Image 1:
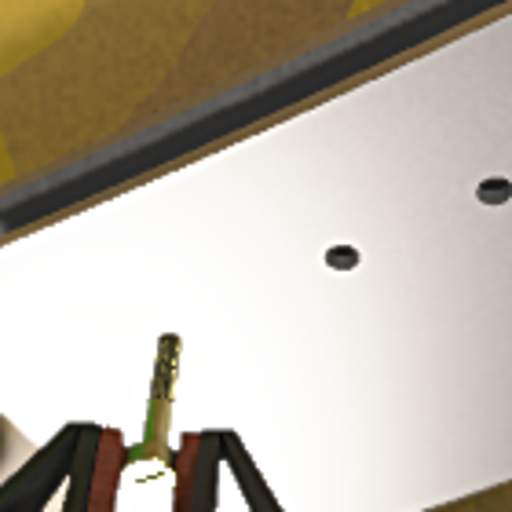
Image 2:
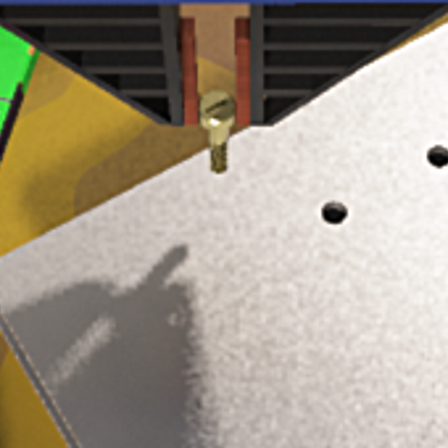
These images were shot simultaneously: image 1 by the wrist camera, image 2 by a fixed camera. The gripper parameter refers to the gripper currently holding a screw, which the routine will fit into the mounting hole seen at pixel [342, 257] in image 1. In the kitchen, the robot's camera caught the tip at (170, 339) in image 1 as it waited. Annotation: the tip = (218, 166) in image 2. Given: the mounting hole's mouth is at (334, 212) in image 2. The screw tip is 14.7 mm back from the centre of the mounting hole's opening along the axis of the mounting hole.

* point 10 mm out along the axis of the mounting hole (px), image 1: (341, 318)
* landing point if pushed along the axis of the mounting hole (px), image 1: (184, 249)
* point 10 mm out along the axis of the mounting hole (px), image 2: (336, 184)
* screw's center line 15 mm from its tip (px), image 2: (217, 120)
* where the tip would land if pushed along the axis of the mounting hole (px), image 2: (220, 207)
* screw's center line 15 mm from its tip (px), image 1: (154, 443)
